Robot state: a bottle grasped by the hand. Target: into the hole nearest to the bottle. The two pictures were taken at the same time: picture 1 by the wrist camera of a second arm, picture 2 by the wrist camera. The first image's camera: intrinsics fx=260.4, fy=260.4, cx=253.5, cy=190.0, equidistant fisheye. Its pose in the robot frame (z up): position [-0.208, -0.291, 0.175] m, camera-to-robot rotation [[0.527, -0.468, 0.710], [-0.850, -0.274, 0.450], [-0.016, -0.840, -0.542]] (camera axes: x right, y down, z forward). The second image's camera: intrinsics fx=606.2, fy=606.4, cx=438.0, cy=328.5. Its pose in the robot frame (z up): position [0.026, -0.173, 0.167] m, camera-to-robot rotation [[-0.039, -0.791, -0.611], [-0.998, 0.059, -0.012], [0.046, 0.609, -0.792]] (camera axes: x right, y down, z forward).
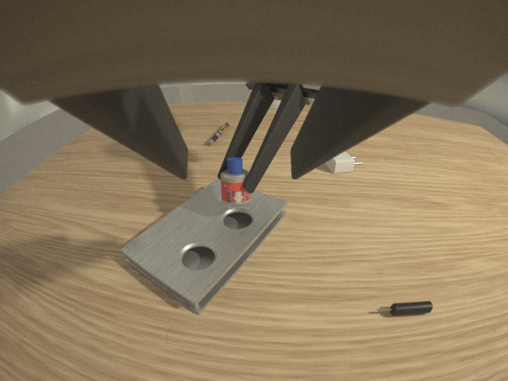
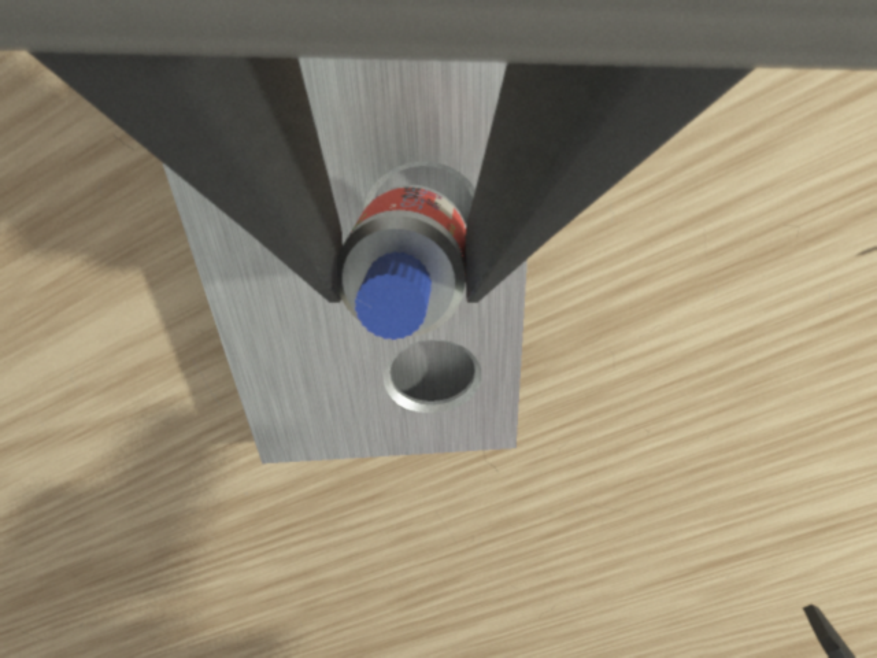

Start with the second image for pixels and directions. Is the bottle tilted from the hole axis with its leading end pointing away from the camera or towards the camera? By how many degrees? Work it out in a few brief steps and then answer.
Leading end at (413, 237)
30 mm back along its center line: (397, 285)
If it were straight, that would be at (414, 308)
The difference has a component of 21.9 px towards the camera
At about 4.02 px/mm, that's 21.9 / 4.02 = 5.4 mm
Its tail end leans asin(5.4 / 30) = 10° that way, so its leading end points away from the camera
Answer: away, 10°
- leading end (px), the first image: (236, 201)
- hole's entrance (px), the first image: (237, 218)
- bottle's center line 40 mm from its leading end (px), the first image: (234, 159)
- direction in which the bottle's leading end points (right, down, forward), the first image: [0.01, 0.94, 0.35]
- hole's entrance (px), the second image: (423, 218)
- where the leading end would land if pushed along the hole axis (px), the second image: (412, 207)
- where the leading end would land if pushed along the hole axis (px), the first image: (237, 215)
